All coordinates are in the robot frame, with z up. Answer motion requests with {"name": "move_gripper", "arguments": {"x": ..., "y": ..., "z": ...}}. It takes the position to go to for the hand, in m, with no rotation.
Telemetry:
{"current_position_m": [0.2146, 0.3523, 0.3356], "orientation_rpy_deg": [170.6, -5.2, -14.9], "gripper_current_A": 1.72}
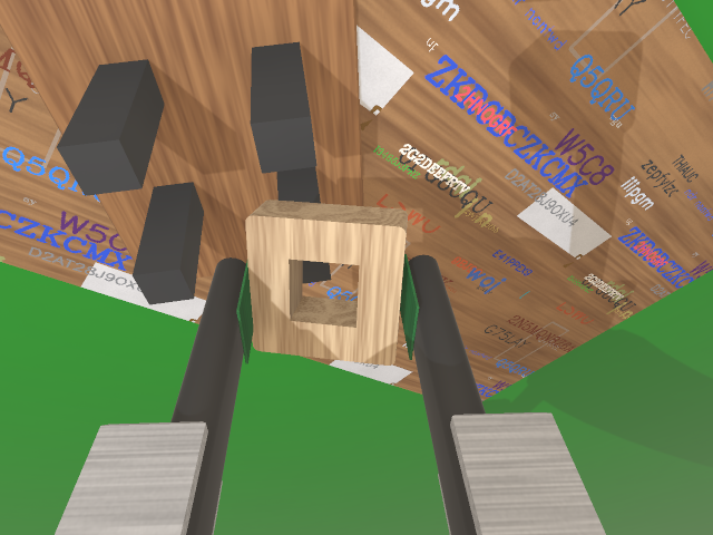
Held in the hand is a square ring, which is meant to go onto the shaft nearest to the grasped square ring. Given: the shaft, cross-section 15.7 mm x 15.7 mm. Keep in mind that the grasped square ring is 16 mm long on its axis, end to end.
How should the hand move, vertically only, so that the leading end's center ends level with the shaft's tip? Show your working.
Now at [0.2146, 0.3523, 0.3356]
Move by [0.0000, 0.0000, -0.0157]
x: 0.2146 + 0.0000 = 0.2146
y: 0.3523 + 0.0000 = 0.3523
z: 0.3356 - 0.0157 = 0.3199
=> {"name": "move_gripper", "arguments": {"x": 0.2146, "y": 0.3523, "z": 0.3199}}
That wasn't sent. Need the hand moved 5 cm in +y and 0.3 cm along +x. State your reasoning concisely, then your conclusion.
Now at [0.2146, 0.3523, 0.3356]
Move by [0.0030, 0.0500, 0.0000]
x: 0.2146 + 0.0030 = 0.2176
y: 0.3523 + 0.0500 = 0.4023
z: 0.3356 + 0.0000 = 0.3356
=> {"name": "move_gripper", "arguments": {"x": 0.2176, "y": 0.4023, "z": 0.3356}}
